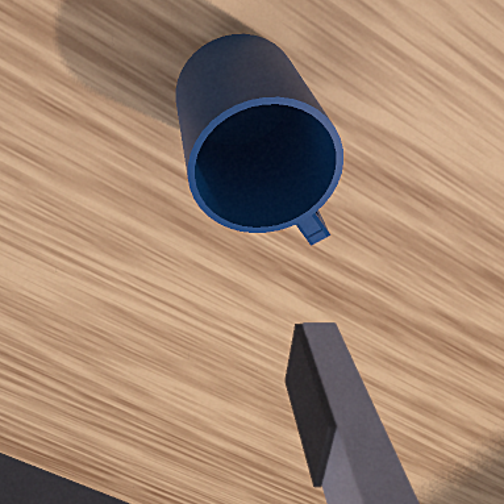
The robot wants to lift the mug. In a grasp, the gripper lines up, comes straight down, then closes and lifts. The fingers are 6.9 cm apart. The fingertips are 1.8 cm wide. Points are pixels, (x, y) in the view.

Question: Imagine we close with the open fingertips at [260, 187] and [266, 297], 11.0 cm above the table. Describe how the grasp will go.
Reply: The fingers miss it, and close on air.
